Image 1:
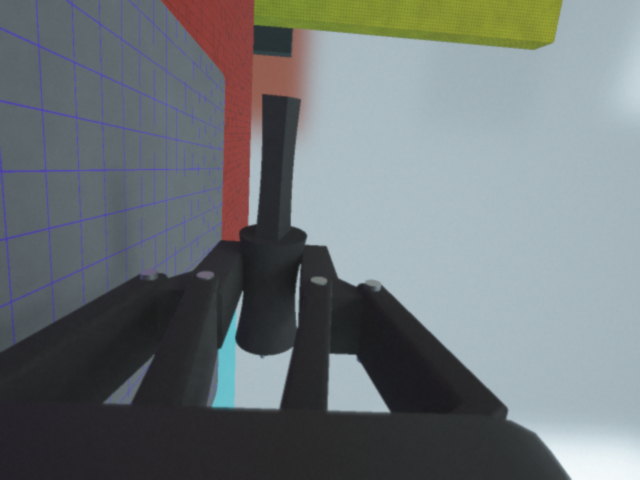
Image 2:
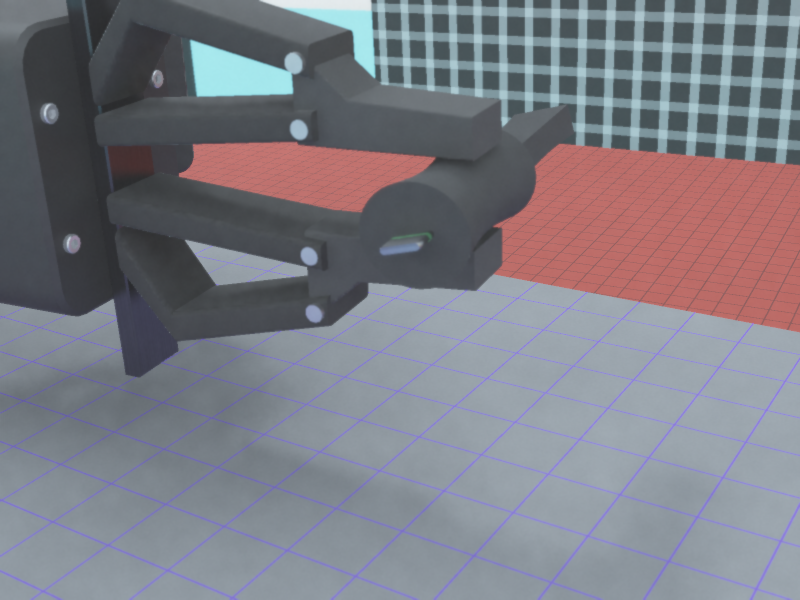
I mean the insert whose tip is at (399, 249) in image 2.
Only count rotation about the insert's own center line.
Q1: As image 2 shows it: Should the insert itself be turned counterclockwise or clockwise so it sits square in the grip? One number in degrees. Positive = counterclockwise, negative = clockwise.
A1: -14
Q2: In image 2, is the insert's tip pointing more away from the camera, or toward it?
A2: Toward
